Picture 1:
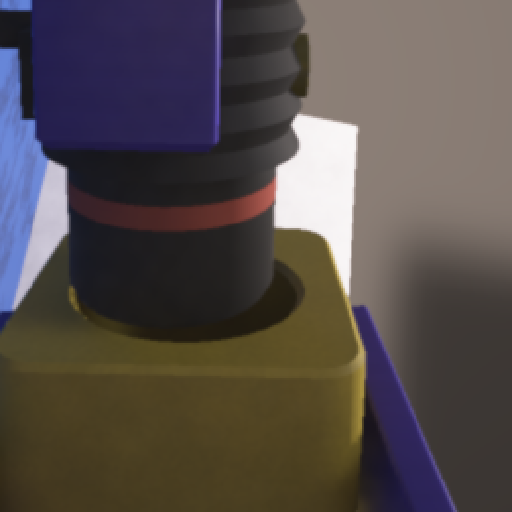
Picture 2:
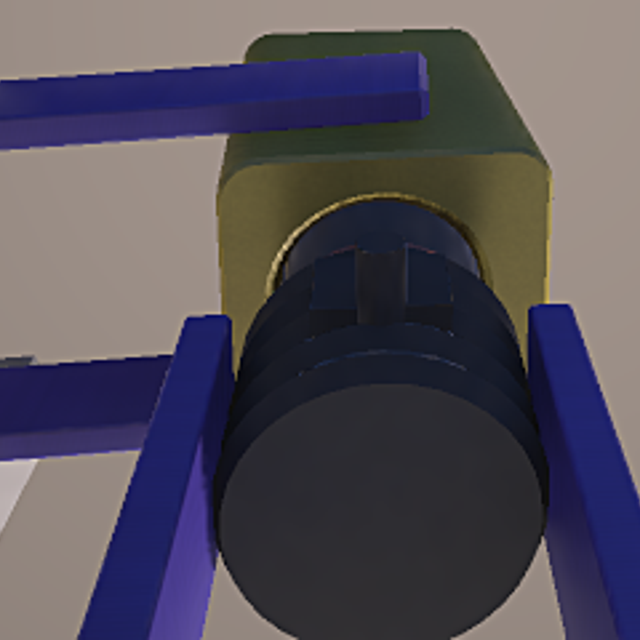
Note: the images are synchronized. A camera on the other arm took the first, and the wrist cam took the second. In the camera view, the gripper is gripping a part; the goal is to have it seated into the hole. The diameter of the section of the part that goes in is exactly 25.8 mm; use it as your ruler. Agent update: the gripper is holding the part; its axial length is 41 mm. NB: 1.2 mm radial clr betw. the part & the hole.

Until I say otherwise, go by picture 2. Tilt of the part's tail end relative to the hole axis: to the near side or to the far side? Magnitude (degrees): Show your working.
If it were straight, the part would be seen about 30° from end-on
It's seen about 30° from end-on
Its tail end leans 30 - 30 = 0°
Answer: 0 degrees

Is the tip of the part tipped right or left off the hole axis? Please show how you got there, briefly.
Tip at x=381, y=288
30 mm back along its center line: x=382, y=442
If it were straight, that would be at x=402, y=440
The difference has a component of 19.7 px left
At about 10.0 px/mm, that's 19.7 / 10.0 = 2.0 mm
Its tail end leans asin(2.0 / 30) = 4° that way, so its tip points right
Answer: right

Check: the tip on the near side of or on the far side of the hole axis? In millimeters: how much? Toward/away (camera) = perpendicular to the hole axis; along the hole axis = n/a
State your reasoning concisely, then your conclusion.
Picture 2: tip at x=381, y=288, hole at x=380, y=299
Picture 1: tip at x=172, y=277, hole at x=188, y=284
Let g be the gap along the axis, d the offset away from picture 2's camera, and s the offset to the right in picture 2
s ≈ 0.2 mm
In picture 2 it looks -1.3 mm out along the axis: 0.51 g + 0.86 d = -1.3
In picture 1 it looks 0.9 mm out along the axis: 0.91 g + 0.02 d + 0.41 s = 0.9
Solving: g = 0.9 mm, d = -2.1 mm
Answer: 2.1 mm to the near side
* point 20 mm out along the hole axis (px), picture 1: x=190, y=132
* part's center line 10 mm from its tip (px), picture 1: x=172, y=204
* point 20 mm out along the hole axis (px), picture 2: x=393, y=392
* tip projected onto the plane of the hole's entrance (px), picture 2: x=380, y=284
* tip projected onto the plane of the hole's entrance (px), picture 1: x=172, y=284
